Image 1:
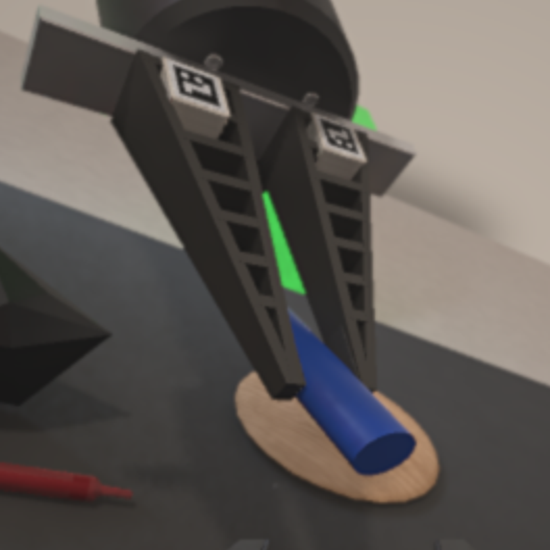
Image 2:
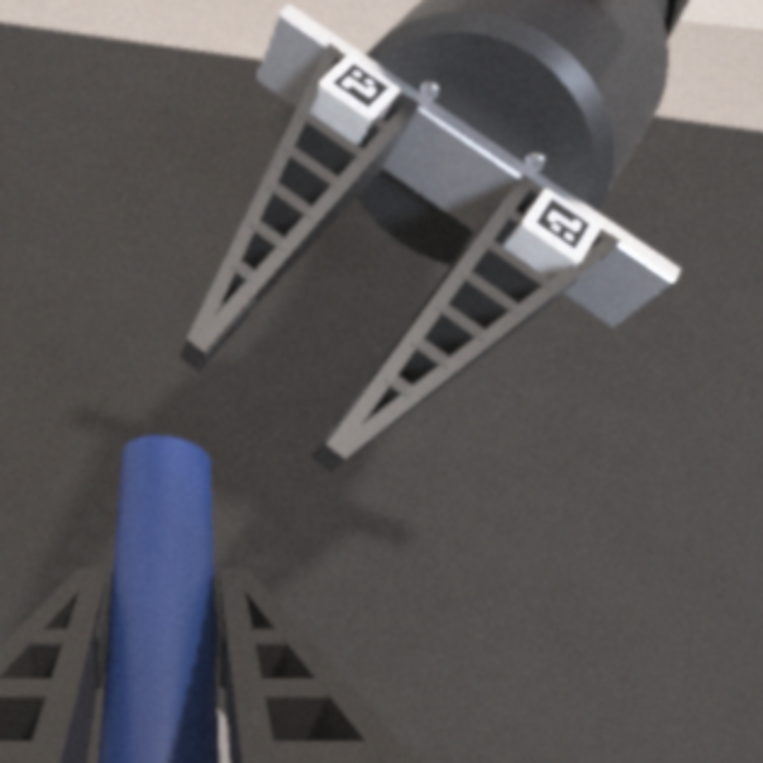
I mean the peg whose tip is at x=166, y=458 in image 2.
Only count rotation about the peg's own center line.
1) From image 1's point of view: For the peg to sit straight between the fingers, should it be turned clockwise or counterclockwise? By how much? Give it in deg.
17° clockwise
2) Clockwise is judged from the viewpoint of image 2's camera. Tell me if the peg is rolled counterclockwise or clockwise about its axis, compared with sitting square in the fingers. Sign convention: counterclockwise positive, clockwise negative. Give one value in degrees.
-17
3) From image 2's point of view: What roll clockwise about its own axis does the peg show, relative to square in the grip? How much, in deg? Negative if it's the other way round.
17
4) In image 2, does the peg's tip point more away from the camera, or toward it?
away
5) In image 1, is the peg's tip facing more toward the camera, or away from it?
toward
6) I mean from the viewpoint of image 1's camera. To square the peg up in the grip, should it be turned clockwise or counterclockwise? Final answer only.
clockwise
